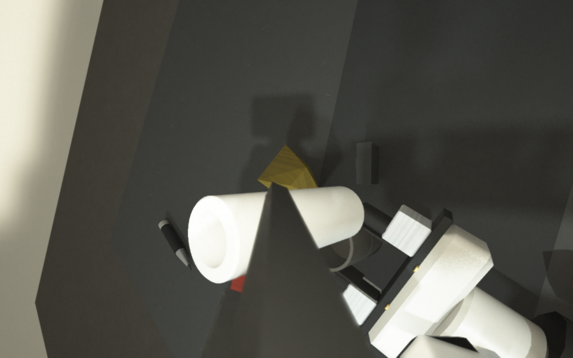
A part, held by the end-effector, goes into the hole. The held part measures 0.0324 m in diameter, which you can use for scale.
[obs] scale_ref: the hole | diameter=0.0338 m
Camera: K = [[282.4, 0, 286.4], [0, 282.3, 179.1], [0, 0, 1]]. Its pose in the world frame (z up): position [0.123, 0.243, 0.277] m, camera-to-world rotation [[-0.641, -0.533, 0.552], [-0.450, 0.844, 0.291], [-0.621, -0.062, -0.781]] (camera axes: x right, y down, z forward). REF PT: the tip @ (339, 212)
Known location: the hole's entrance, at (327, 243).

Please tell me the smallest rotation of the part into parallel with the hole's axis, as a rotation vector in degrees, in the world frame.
[2, 0, 0]
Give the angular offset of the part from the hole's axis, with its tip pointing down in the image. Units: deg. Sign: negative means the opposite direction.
-1.0
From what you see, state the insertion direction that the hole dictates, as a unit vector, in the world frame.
[0.00, -0.07, -1.00]
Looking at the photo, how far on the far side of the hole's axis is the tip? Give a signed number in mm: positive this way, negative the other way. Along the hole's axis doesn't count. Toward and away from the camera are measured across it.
-21.7
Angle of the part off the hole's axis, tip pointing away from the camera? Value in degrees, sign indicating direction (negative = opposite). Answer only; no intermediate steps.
-1.2
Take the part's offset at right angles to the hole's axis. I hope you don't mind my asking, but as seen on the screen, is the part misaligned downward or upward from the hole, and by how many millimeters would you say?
Upward, 17.3 mm
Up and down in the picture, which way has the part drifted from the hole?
Up
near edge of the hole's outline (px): (349, 238)
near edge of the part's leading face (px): (362, 205)
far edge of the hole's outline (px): (308, 247)
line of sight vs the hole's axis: 34.4°
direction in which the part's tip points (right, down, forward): [0.66, -0.02, 0.75]
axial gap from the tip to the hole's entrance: 10.2 mm
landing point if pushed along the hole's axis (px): (347, 210)
